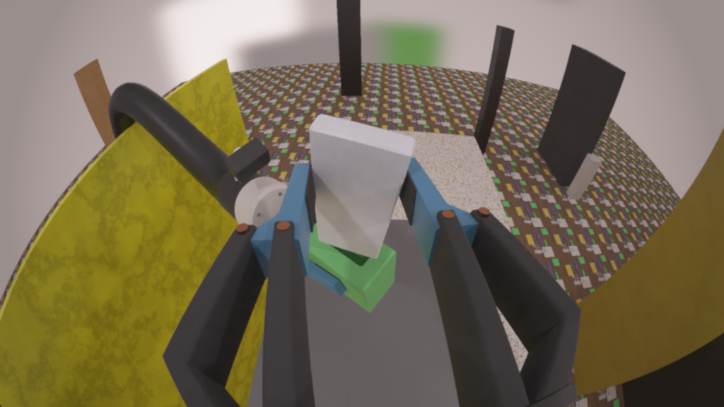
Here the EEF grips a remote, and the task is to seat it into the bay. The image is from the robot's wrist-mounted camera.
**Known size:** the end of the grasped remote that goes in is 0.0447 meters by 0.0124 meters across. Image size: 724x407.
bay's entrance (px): (343, 244)
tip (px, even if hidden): (349, 243)
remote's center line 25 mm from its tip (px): (351, 226)
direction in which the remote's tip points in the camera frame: [-0.09, 0.60, 0.79]
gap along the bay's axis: 12 mm
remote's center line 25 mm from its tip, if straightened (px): (344, 226)
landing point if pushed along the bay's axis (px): (351, 250)

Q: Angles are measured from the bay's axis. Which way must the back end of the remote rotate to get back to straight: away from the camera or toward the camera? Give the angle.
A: Away from the camera, 3°

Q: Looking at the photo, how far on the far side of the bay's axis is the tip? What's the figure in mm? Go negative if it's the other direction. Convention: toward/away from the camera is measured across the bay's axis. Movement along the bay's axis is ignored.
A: -7

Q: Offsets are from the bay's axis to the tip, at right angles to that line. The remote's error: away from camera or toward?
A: Toward the camera.

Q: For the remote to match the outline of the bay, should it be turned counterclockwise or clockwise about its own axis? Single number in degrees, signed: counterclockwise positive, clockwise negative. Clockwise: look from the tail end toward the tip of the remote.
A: -22

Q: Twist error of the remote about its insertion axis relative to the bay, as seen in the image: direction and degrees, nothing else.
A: counterclockwise 22°

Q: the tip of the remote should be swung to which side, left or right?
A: right

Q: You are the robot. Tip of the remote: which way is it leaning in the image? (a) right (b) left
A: b

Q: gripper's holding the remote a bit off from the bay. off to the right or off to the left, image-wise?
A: to the right

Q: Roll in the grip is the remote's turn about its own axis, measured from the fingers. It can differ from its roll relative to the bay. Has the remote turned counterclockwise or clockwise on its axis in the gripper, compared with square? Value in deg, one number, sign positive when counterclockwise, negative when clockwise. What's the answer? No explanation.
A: -22
